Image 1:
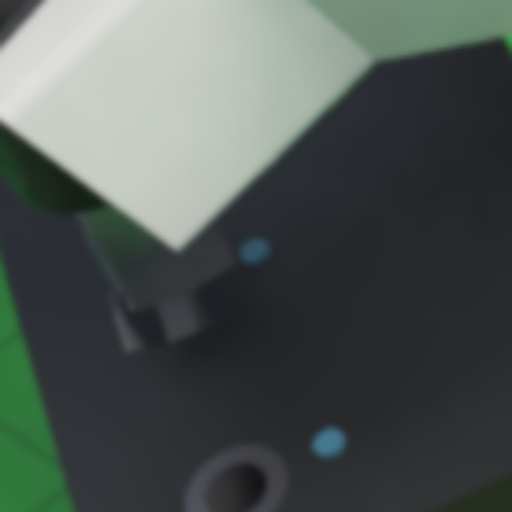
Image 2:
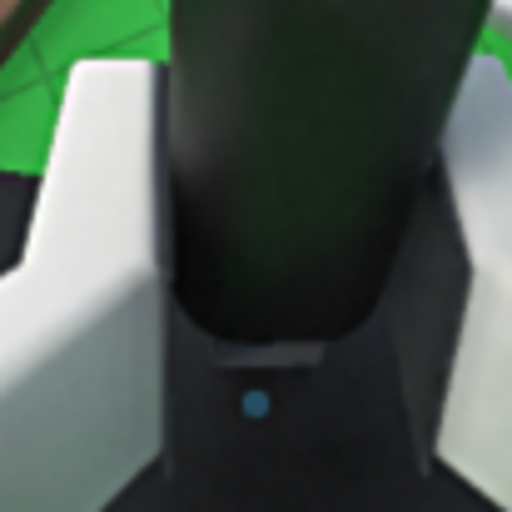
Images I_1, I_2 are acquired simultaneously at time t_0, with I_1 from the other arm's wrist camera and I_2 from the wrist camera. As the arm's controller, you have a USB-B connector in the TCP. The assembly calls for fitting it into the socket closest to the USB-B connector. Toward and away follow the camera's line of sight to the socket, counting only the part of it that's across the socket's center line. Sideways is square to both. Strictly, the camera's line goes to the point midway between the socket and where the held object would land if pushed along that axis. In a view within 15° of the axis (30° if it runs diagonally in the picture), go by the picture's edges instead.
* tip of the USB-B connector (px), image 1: (166, 265)
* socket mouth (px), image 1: (168, 296)
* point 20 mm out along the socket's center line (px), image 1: (45, 109)
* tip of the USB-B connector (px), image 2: (263, 321)
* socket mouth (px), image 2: (271, 326)
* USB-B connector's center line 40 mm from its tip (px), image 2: (316, 25)
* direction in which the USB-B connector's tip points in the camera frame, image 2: [0.02, 0.47, 0.88]
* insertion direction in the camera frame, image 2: [0.09, 0.54, 0.84]
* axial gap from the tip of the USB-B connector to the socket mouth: 3.1 mm
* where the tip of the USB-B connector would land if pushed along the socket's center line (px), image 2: (264, 339)
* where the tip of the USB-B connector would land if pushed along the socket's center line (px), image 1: (184, 293)
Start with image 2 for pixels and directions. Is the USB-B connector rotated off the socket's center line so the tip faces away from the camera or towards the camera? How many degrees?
away, 4.7°
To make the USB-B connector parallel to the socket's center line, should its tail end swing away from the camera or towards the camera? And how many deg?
away, 4.7°
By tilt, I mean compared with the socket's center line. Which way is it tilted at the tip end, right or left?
left
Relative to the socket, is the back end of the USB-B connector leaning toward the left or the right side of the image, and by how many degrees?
Toward the right side, 4.4 degrees
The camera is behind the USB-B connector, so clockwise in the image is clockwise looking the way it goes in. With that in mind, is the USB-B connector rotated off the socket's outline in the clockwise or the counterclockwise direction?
It's rotated off in the counterclockwise direction.
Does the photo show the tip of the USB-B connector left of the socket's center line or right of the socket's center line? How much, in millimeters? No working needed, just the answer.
left, 0.6 mm
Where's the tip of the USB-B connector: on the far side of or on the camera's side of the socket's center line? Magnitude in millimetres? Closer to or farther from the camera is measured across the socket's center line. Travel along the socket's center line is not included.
camera's side, 1.1 mm
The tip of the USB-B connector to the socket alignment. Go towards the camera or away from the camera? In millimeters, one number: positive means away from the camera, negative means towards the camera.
1.1
